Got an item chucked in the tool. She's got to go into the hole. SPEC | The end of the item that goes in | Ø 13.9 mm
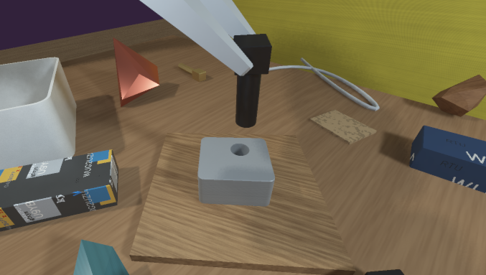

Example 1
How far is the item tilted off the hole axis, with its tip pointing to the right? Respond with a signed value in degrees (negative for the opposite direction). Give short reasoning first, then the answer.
Tip at (245, 122)
50 mm back along its center line: (250, 50)
If it were straight, that would be at (253, 47)
The difference has a component of 2.1 px to the left
At about 1.86 px/mm, that's 2.1 / 1.86 = 1.1 mm
Its top leans asin(1.1 / 50) = 1° that way, so its tip points to the right
So: 1
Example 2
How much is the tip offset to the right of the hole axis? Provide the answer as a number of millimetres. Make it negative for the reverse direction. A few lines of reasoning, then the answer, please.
Tip at (245, 122), hole at (239, 149)
Gap along the axis ≈ 29.1 mm
Pushed straight in, it lands at (242, 154)
Its miss has a component of 3.0 px to the right
Scale that way ≈ 1.34 px/mm
Offset = 3.0 / 1.34 = 2.2 mm
So: 2.2
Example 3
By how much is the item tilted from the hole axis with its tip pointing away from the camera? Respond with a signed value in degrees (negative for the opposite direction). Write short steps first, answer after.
If it were straight, the item would be seen about 56° from end-on
It's seen about 51° from end-on
Its top leans 56 - 51 = 5° nearer to the camera, so its tip points further from the camera
So: 5
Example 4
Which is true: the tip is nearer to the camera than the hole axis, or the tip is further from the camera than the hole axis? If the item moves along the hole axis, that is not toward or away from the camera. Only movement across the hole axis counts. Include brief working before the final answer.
Tip at (245, 122), hole at (239, 149)
Gap along the axis ≈ 29.1 mm
Pushed straight in, it lands at (242, 154)
Its miss has a component of 4.4 px nearer to the camera
Scale that way ≈ 0.87 px/mm
Offset = 4.4 / 0.87 = 5.1 mm
So: Nearer
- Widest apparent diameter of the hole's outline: 19 px
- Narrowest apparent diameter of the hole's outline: 12 px
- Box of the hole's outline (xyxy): [230, 143, 249, 155]
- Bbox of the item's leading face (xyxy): [236, 116, 254, 127]
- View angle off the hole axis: 50 degrees
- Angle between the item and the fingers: 50 degrees
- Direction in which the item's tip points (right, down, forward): [0.08, 0.77, 0.63]
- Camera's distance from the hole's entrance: 18.3 cm
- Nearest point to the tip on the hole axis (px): (242, 117)
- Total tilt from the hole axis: 5 degrees
